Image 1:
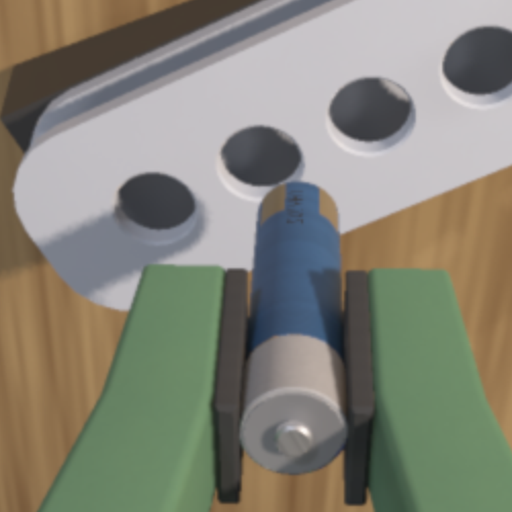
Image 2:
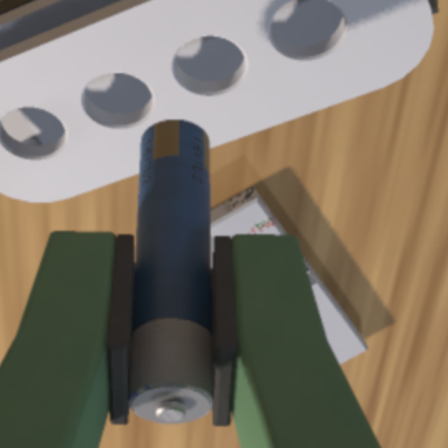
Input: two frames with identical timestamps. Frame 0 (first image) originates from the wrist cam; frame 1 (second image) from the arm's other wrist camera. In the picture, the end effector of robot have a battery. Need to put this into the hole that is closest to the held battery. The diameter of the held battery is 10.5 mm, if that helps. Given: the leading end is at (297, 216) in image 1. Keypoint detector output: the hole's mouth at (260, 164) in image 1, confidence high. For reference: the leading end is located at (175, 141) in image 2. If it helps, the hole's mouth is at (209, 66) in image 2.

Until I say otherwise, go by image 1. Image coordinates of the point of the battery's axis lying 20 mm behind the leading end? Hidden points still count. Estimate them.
(296, 299)

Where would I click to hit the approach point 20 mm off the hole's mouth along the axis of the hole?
(254, 244)

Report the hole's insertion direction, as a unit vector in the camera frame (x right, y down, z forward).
[-0.01, -0.51, 0.86]

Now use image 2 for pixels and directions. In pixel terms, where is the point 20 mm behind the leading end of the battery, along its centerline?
(173, 247)

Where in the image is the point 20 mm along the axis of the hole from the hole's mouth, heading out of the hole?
(211, 150)

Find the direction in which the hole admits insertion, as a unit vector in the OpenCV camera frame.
[0.00, -0.69, 0.73]

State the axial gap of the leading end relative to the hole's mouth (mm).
16

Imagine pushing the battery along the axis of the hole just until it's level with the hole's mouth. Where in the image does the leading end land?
(176, 74)

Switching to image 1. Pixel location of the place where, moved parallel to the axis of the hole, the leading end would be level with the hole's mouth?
(299, 153)

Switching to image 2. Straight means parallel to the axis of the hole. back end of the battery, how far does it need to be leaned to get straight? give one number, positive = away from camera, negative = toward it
-5°

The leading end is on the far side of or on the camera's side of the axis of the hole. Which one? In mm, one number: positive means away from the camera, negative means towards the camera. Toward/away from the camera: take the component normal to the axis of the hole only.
2

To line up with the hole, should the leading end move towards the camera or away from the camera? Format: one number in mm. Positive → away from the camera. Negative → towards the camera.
-2
